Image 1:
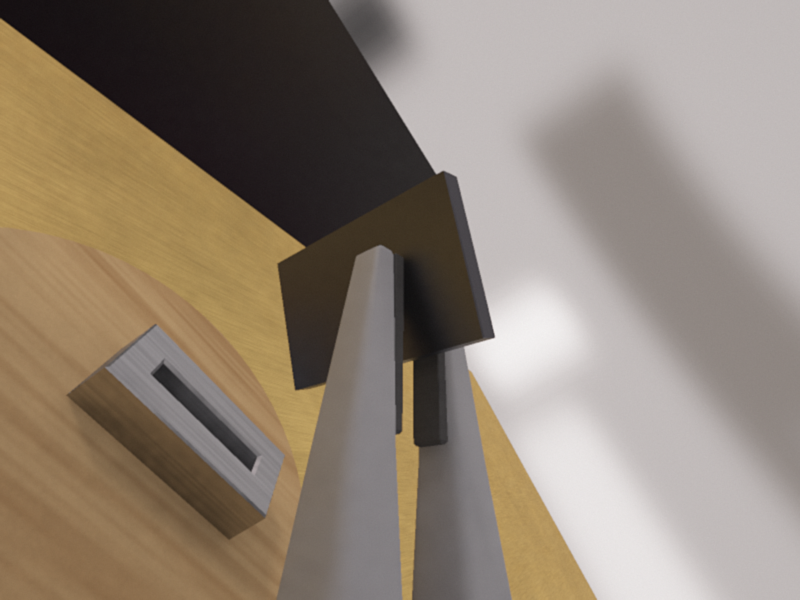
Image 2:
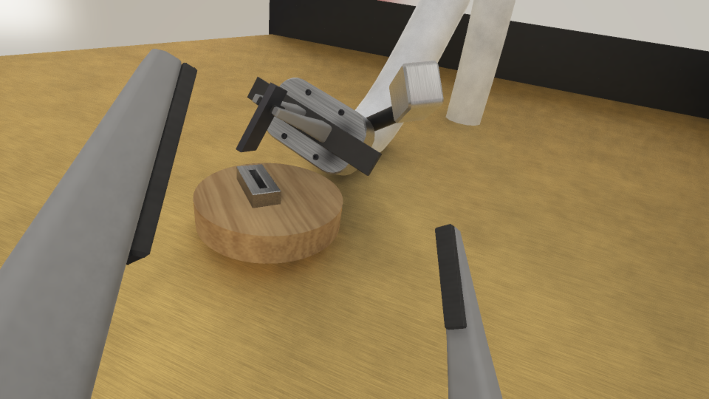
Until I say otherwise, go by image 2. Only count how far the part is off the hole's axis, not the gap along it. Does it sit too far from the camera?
No.
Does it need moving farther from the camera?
Yes.
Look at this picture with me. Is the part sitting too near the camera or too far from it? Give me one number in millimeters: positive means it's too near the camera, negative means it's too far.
+6.6 mm
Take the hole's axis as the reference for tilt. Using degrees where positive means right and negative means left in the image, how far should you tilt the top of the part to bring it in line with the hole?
-26.4°
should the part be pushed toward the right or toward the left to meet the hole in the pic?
toward the right
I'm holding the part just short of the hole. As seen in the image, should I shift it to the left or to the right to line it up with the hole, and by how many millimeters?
To the right, 7.6 mm
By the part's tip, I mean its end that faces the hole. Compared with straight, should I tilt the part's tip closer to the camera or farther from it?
Farther from the camera.
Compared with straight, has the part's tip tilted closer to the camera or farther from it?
Closer to the camera.
